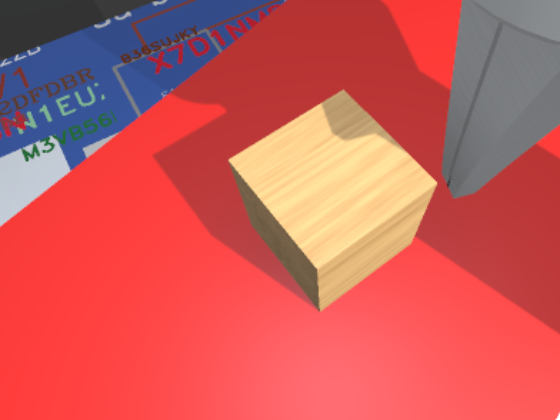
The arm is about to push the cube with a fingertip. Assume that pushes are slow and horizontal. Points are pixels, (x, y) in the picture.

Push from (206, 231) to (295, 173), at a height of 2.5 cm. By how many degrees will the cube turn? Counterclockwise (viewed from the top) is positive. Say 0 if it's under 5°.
-38
